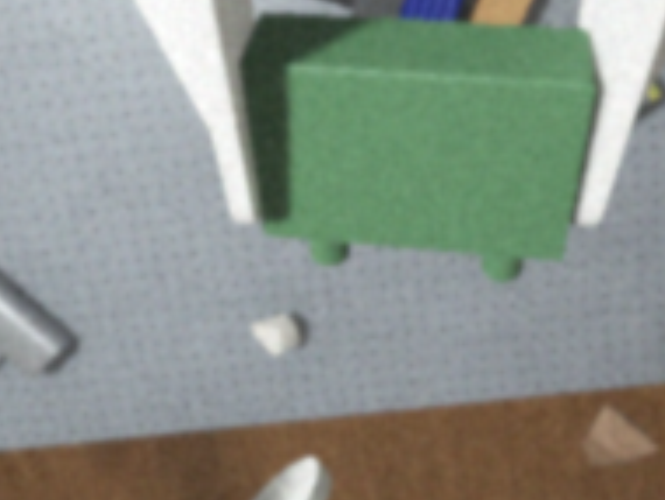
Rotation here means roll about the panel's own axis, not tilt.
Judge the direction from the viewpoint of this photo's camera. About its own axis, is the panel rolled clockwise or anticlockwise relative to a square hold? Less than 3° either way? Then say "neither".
clockwise
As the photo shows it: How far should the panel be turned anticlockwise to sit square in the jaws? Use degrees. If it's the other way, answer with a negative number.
7
